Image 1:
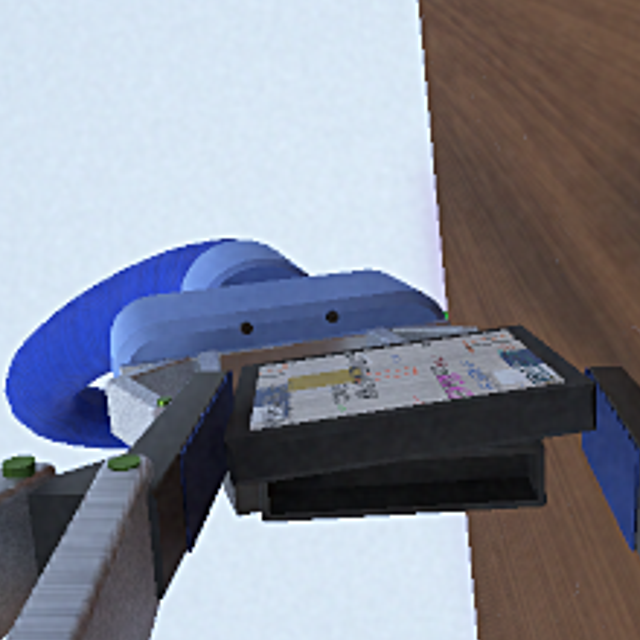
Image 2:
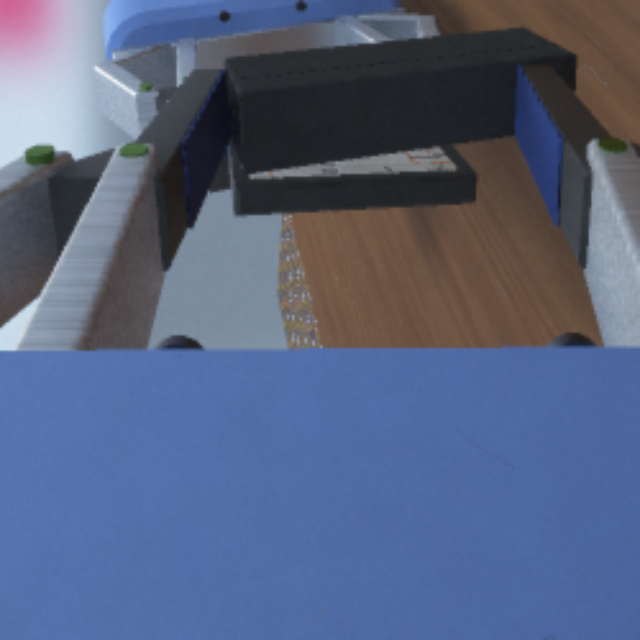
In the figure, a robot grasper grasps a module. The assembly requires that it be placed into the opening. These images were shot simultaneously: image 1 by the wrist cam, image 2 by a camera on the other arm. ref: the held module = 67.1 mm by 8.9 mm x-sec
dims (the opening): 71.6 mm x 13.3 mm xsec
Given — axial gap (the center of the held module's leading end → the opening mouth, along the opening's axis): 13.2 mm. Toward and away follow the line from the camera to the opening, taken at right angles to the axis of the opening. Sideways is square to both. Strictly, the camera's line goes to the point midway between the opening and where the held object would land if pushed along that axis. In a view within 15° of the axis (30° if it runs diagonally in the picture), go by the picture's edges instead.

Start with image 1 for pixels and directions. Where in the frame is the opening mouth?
(402, 484)
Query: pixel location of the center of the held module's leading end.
(384, 361)
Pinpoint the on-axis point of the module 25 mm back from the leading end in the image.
(395, 389)
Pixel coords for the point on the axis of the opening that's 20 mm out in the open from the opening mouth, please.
(404, 519)
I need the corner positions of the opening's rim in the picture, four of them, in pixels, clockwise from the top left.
(265, 468), (536, 453), (537, 499), (270, 515)
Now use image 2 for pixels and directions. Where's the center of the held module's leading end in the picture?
(360, 196)
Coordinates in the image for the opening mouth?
(383, 76)
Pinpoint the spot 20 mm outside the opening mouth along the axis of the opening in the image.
(359, 53)
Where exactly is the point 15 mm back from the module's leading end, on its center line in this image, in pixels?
(349, 175)
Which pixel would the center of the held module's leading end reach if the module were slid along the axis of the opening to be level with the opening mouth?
(375, 220)
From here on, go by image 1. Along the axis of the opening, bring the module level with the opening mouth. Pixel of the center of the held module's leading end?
(384, 346)
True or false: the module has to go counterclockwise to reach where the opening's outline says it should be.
False.
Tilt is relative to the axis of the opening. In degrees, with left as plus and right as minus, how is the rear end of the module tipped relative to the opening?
-5°
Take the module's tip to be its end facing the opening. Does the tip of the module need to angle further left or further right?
Further right
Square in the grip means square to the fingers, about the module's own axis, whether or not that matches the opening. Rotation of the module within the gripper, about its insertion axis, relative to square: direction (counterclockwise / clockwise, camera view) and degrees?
counterclockwise, 7°
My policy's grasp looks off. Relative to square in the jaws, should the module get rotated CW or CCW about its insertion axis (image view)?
CW
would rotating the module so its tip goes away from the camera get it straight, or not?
no
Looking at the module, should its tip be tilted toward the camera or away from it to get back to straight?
toward
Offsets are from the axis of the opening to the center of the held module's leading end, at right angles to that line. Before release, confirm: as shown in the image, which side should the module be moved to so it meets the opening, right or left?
Right
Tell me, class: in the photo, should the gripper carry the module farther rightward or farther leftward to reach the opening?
It should carry it farther rightward.
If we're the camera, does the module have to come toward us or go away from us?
away from us
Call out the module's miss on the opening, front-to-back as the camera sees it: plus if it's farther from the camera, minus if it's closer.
-38 mm
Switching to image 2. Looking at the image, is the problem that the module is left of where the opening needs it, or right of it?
It's left of it.
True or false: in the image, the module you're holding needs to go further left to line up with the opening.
False
